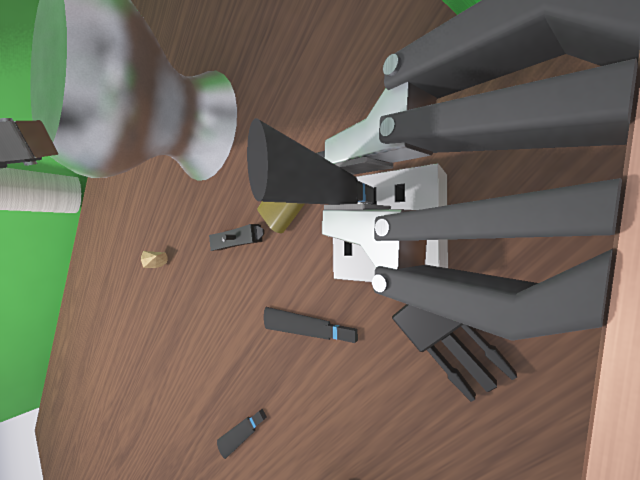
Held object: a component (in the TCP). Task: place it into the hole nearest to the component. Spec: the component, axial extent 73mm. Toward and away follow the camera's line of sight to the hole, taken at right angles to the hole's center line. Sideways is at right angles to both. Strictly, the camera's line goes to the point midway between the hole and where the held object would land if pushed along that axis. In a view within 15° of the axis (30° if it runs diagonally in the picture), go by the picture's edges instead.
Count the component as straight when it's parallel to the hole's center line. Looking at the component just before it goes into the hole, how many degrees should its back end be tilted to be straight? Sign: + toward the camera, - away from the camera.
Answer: -6°
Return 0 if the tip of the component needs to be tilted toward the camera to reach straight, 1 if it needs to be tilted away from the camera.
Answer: 0
